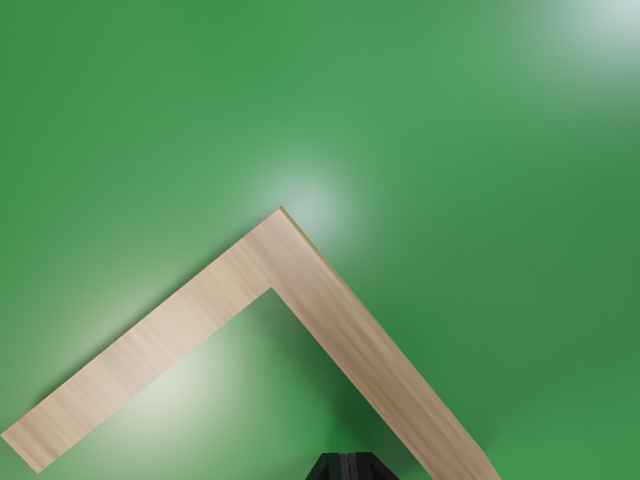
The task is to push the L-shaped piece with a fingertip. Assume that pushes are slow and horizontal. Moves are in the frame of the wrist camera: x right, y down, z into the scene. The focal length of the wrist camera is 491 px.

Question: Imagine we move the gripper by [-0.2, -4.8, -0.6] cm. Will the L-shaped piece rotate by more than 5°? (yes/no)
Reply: yes

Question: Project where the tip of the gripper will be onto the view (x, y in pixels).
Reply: [340, 319]

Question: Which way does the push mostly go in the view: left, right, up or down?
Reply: up

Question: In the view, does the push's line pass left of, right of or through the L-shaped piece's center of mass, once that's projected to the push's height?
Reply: Right of it
